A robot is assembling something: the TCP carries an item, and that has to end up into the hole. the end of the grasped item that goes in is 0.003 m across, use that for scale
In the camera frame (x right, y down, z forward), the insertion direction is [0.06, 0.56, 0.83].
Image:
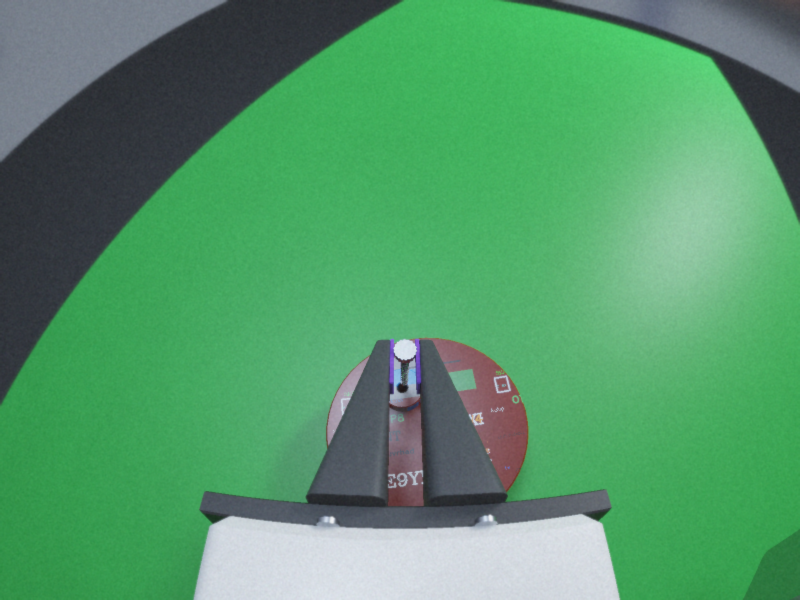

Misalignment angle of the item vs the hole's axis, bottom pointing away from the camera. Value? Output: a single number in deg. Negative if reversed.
+1

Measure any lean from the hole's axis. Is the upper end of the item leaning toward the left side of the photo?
No

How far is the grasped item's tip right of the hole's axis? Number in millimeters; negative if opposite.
+1

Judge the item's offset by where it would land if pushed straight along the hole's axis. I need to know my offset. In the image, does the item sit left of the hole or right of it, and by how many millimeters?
Right of it, 1 mm
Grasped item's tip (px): (404, 382)
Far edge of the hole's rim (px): (401, 382)
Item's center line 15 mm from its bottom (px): (404, 365)
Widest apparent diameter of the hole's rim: 11 px
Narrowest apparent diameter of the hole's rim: 10 px
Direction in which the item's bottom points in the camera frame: [0.00, 0.55, 0.83]
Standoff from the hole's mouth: 6 mm
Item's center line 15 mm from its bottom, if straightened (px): (402, 365)
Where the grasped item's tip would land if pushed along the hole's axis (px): (405, 387)
